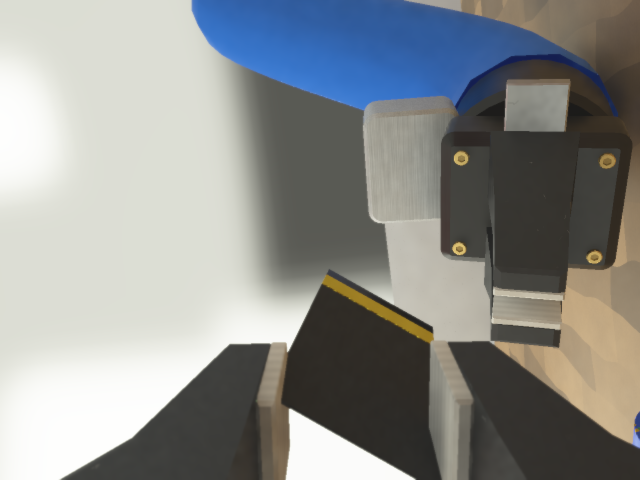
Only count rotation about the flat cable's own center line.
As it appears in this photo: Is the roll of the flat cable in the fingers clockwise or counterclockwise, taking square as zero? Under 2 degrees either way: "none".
Clockwise
